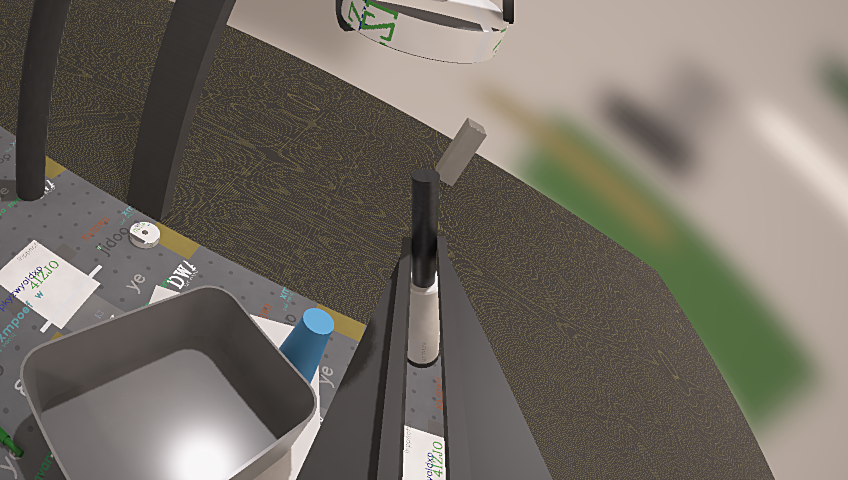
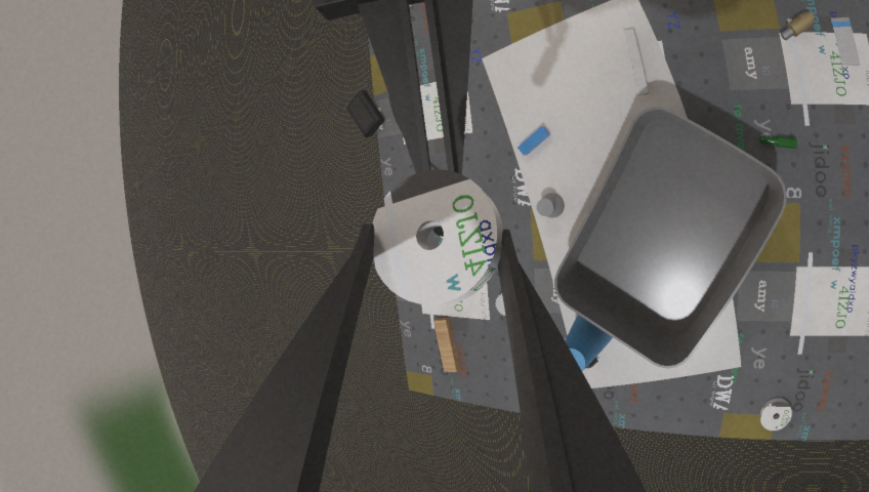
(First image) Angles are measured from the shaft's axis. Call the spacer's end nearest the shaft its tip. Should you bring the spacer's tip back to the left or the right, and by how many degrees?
The right, 15°
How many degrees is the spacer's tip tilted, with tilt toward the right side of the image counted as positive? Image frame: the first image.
-15°
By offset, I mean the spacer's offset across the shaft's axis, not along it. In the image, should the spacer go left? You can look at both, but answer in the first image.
No
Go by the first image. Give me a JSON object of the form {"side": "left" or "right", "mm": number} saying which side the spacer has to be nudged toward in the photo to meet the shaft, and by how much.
{"side": "right", "mm": 2}
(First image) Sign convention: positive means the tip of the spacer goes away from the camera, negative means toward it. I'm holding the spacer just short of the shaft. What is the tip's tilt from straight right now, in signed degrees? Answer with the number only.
14
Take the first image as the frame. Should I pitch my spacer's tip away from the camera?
No.
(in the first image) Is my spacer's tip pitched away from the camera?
Yes.
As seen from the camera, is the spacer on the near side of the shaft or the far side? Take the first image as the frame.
far
